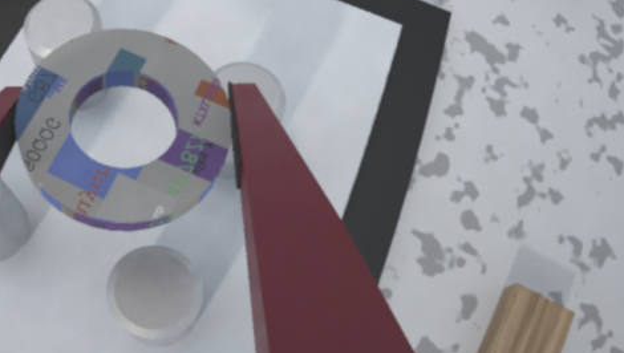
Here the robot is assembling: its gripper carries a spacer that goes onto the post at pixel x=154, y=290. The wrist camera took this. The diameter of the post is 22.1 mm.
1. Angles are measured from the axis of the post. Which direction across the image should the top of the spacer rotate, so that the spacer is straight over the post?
Left
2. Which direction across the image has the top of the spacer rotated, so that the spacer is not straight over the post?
Right
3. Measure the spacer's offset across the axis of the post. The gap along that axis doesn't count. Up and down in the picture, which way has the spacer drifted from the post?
Up
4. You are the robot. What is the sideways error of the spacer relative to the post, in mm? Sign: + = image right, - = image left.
-6.7 mm
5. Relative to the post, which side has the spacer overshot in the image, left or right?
Left
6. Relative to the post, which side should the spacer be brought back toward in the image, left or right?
Right
